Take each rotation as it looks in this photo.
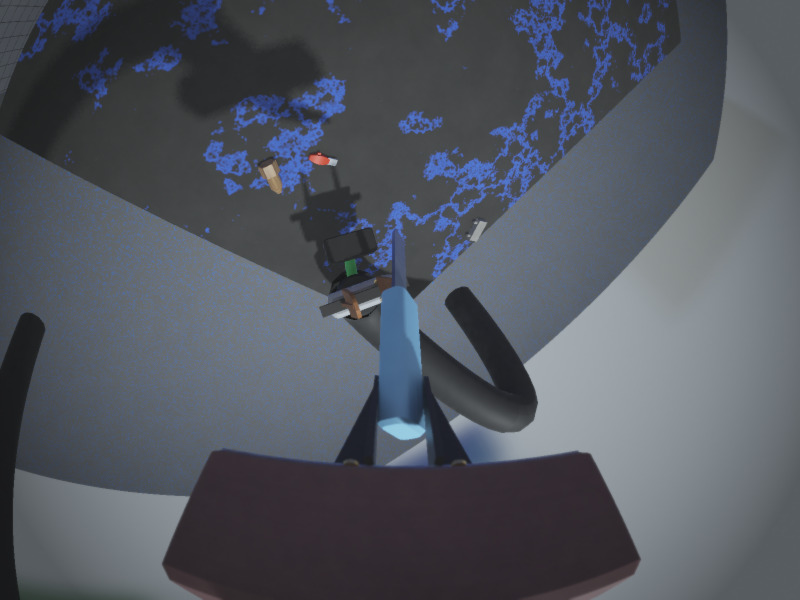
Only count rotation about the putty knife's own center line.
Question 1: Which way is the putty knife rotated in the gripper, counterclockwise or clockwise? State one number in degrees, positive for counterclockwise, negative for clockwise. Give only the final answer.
30
